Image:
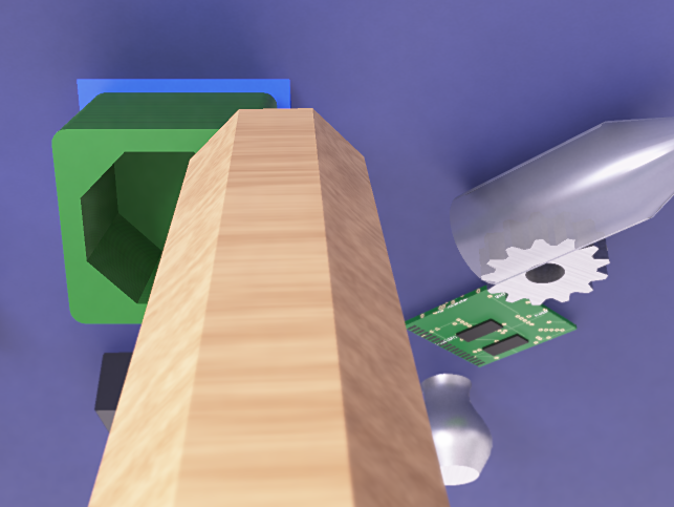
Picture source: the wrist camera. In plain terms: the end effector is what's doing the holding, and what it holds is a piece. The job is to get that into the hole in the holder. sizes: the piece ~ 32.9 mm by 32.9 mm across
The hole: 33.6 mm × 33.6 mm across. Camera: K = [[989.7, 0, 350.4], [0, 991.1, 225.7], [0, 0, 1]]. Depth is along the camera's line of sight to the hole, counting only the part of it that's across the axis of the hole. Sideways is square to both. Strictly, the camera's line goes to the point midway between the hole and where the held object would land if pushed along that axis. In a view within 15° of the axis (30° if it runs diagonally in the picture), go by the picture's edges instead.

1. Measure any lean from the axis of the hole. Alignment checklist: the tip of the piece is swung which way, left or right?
left

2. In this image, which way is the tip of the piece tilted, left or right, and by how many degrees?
Left, 4 degrees

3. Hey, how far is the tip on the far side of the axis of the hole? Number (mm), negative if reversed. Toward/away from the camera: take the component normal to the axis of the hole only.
-20.2

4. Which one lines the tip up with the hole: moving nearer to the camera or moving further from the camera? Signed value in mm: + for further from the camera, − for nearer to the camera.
+20.2
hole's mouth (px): [164, 230]
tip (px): [278, 192]
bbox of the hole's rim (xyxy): [81, 151, 246, 304]
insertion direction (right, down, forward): [0.00, -0.35, 0.94]

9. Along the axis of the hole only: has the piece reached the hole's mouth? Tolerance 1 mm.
no
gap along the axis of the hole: 11.3 mm
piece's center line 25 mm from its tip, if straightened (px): [268, 239]
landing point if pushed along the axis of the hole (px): [282, 174]
